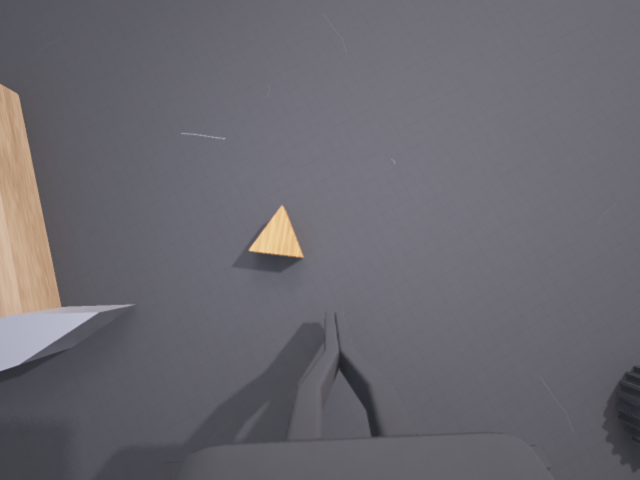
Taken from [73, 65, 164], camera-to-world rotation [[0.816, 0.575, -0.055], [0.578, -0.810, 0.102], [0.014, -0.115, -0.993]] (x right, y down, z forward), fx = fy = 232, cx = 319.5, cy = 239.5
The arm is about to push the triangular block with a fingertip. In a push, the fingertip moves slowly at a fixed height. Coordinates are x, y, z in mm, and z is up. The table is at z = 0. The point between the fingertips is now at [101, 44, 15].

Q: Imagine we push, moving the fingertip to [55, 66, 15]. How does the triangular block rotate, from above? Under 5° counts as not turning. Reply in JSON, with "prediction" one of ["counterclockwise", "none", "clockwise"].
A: {"prediction": "counterclockwise"}
